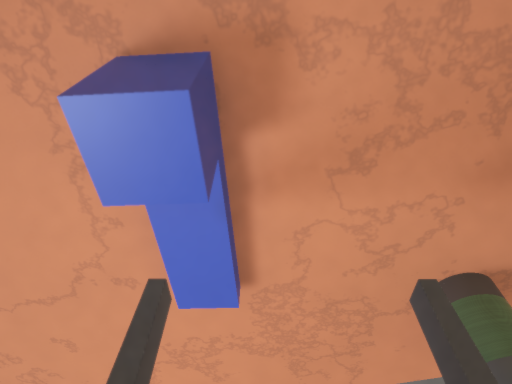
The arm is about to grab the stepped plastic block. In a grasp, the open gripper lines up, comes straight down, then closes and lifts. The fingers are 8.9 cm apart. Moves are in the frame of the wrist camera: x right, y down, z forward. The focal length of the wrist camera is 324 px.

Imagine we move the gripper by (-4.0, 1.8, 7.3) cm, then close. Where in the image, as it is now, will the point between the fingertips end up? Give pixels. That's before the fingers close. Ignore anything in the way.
(210, 283)

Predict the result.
It's held firmly, and lifts cleanly.
